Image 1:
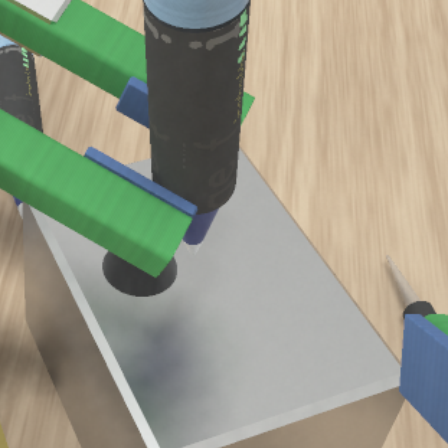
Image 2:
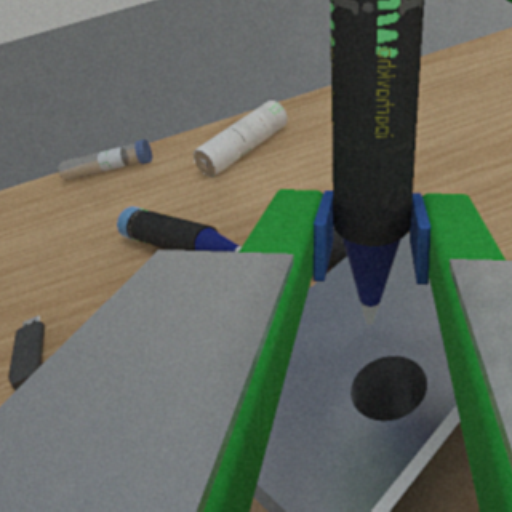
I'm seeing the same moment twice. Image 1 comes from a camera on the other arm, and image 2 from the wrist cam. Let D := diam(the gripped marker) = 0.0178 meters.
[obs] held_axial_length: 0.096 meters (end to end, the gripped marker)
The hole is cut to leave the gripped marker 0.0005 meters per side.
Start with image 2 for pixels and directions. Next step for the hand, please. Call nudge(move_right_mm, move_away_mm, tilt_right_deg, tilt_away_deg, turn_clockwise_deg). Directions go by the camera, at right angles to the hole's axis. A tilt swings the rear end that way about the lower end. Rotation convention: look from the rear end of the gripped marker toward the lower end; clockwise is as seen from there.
nudge(0.2, -12.3, -13, 4, 0)
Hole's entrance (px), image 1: (139, 267)
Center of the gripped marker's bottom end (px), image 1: (192, 251)
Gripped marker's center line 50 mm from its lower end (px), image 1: (194, 125)
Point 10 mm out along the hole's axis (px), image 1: (142, 240)
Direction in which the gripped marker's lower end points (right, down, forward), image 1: [0.12, 0.53, 0.84]
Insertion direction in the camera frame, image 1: [0.00, 0.69, 0.72]
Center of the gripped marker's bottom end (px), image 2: (369, 322)
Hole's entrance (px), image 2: (388, 386)
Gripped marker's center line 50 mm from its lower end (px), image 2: (373, 149)
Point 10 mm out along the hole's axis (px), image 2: (380, 357)
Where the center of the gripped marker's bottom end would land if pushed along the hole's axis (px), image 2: (377, 349)
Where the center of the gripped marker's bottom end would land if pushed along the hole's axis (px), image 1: (188, 277)
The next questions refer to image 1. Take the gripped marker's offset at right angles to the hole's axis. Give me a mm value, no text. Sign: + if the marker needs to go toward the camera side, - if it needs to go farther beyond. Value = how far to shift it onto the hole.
-1
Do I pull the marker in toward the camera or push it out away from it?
Push it out away from the camera, 1 mm.
